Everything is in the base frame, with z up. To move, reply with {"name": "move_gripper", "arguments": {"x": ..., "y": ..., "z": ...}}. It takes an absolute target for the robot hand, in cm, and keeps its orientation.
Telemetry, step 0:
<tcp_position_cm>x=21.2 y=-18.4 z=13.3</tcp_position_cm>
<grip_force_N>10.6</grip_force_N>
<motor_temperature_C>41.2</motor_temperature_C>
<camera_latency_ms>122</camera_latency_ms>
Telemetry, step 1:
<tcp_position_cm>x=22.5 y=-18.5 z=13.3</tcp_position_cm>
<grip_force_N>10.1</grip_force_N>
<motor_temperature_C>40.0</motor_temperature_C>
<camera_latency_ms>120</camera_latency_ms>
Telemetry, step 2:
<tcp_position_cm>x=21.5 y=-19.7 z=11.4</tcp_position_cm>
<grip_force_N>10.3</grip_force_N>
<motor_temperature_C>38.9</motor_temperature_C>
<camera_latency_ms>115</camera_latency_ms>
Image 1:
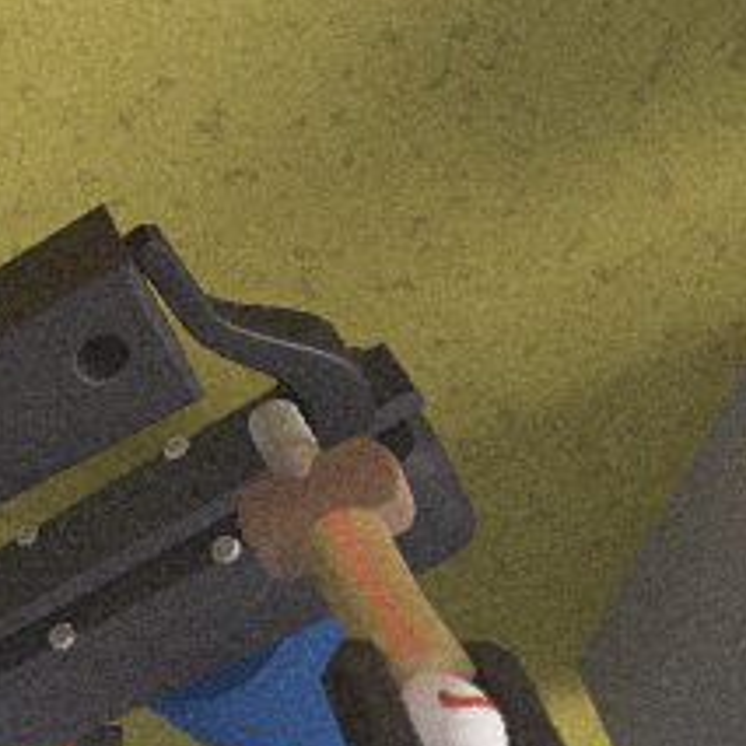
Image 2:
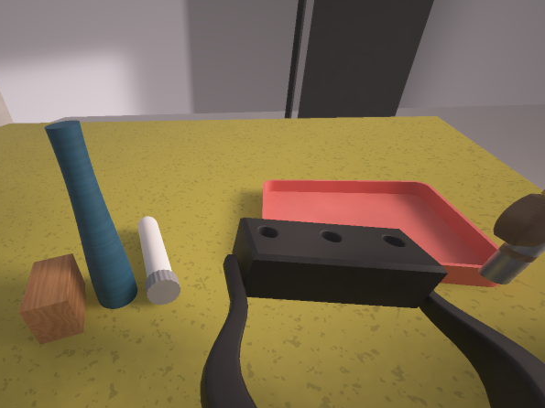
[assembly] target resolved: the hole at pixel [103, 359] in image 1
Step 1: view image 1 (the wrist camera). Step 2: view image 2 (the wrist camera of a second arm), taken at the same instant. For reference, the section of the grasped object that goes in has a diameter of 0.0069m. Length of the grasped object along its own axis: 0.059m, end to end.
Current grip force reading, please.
10.3 N

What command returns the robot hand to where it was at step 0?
{"name": "move_gripper", "arguments": {"x": 21.2, "y": -18.4, "z": 13.3}}
